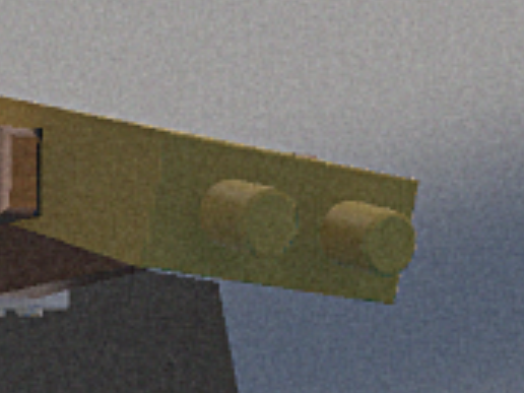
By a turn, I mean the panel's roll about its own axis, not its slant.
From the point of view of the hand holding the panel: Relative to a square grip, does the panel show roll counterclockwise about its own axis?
yes
